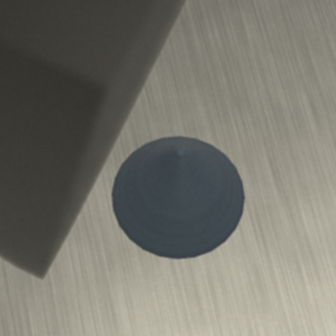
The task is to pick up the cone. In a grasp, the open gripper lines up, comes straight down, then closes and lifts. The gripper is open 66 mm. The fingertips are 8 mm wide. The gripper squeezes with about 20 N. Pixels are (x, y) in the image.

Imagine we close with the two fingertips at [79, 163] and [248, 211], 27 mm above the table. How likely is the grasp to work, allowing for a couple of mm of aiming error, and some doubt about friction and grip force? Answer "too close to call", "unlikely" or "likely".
too close to call
